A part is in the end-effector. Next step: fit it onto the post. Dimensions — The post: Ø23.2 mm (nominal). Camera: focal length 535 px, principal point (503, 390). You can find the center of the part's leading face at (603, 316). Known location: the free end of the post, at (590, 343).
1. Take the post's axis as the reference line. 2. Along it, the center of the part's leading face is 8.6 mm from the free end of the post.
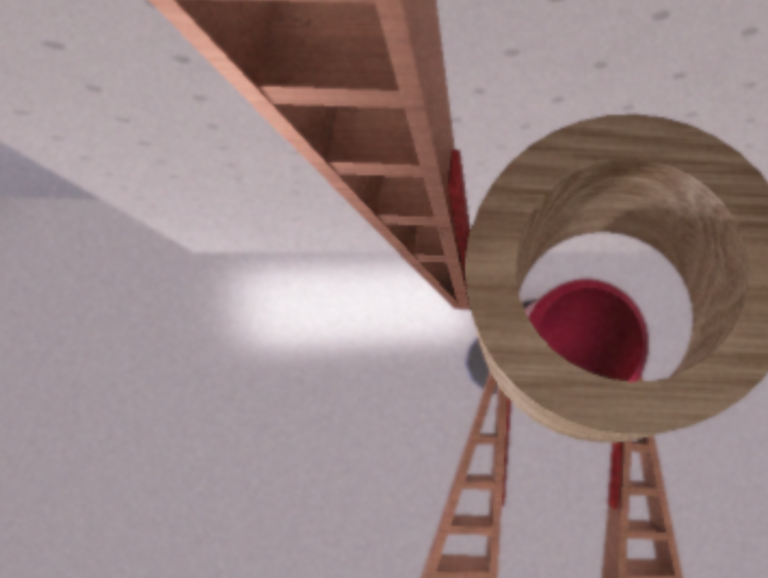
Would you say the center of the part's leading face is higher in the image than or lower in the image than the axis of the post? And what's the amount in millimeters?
higher, 3.7 mm
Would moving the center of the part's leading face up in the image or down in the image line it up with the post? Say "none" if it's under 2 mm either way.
down
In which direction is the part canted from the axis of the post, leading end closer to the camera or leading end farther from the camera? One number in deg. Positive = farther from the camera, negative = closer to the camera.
5
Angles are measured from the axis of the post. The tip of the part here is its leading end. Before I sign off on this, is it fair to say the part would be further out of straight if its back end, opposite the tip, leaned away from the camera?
No
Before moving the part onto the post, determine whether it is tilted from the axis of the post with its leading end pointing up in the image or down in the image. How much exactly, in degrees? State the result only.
down, 12°
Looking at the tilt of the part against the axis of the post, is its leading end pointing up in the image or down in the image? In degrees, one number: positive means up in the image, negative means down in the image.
-12
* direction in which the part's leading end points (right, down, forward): [0.02, 0.14, 0.99]
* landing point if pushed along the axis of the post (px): (588, 321)
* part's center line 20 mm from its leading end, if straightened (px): (654, 298)
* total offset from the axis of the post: 3.8 mm
